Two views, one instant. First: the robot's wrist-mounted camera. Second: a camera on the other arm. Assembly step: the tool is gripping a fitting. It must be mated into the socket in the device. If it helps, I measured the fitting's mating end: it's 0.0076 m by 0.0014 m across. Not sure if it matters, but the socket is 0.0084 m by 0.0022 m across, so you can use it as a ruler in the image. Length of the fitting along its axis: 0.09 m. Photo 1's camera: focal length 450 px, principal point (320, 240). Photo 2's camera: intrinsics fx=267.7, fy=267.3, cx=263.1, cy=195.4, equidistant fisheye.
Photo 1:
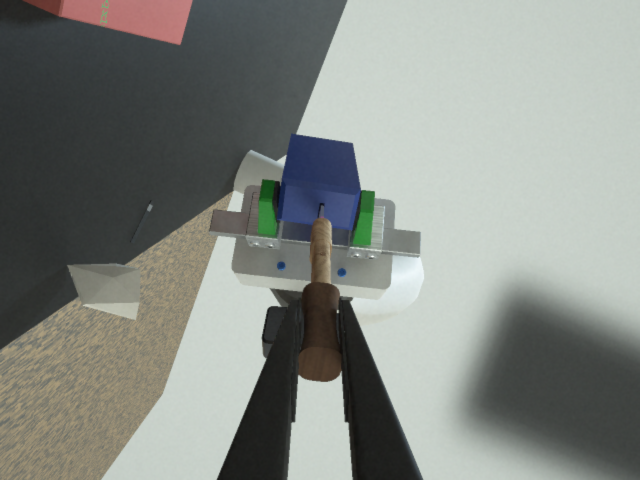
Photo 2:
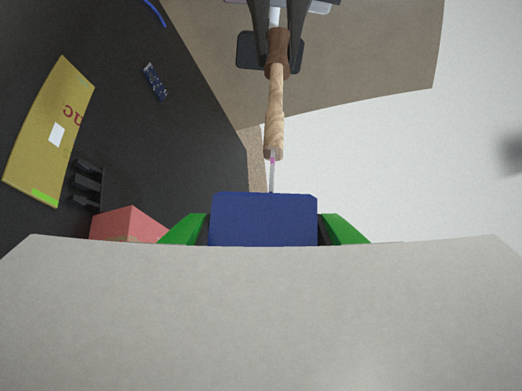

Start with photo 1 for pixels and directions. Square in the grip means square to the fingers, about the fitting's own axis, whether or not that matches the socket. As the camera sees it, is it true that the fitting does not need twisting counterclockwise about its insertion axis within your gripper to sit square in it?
No
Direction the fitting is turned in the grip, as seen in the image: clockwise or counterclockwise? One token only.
clockwise
